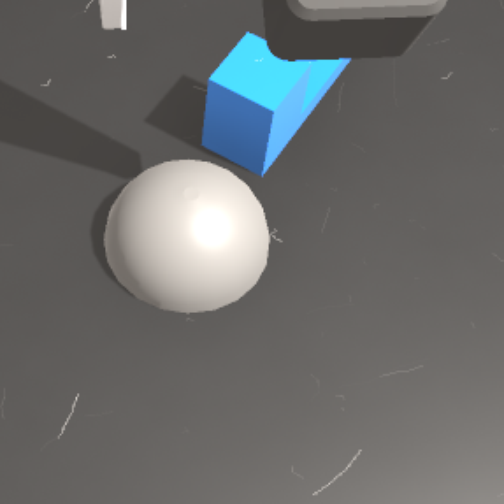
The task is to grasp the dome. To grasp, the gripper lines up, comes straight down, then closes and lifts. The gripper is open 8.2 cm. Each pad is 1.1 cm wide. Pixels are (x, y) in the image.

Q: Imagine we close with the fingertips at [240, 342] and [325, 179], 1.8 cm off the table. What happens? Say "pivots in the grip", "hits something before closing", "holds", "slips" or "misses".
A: misses
